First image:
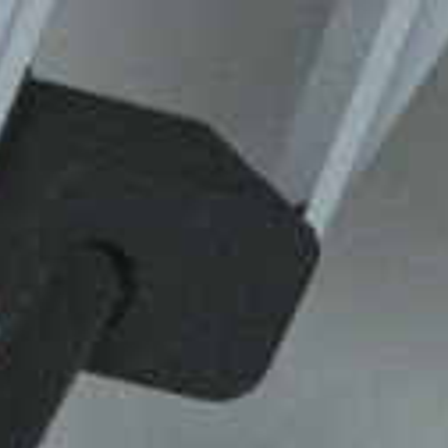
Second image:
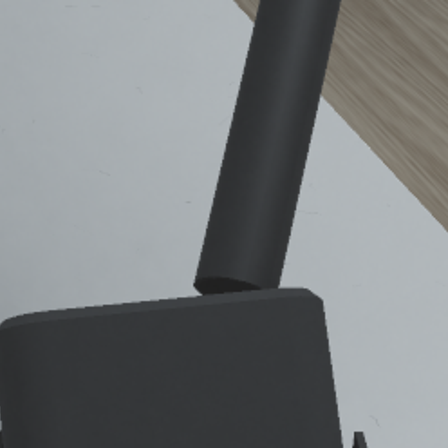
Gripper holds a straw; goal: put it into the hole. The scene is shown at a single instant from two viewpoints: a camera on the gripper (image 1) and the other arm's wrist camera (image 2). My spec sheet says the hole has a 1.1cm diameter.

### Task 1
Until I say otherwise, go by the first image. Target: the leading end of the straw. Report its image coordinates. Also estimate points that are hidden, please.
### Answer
[78, 285]
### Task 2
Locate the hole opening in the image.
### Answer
[89, 289]
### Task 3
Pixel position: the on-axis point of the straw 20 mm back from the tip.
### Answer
[46, 338]
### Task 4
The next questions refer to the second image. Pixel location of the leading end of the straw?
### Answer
[234, 293]
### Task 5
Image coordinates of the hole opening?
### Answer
[217, 315]
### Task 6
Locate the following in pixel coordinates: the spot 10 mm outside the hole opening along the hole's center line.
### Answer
[205, 226]
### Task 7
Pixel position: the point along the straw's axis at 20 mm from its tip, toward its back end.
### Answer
[271, 129]
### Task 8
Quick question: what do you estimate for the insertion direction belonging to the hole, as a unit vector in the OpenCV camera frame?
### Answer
[0.13, 0.99, -0.05]
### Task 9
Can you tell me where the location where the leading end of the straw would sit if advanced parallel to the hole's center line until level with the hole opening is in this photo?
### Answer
[237, 312]
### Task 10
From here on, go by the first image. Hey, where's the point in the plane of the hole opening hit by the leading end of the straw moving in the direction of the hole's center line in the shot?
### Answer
[74, 279]
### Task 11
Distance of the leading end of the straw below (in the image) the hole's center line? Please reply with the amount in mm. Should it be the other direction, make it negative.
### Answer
-1.1
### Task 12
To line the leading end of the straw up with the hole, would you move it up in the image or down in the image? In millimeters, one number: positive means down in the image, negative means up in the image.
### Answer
+1.1
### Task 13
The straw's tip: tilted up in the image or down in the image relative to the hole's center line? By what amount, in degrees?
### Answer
1° down
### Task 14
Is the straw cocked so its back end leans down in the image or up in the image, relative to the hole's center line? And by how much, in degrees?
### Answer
1° up
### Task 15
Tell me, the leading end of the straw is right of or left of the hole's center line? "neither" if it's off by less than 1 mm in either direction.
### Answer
left
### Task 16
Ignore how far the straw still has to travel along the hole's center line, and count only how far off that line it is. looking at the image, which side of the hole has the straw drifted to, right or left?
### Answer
left
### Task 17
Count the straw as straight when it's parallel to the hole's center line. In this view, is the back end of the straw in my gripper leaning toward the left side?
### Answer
Yes
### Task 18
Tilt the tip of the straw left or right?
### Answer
Left
